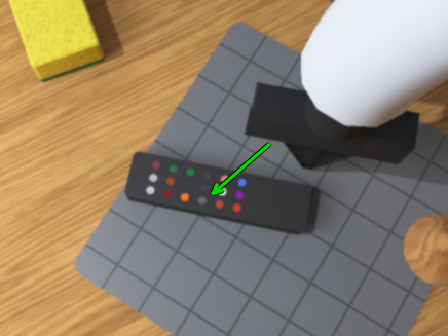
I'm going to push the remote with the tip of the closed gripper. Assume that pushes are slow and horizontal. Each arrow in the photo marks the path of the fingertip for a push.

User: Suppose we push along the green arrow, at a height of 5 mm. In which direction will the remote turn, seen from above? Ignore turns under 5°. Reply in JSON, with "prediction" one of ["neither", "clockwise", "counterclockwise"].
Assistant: {"prediction": "neither"}
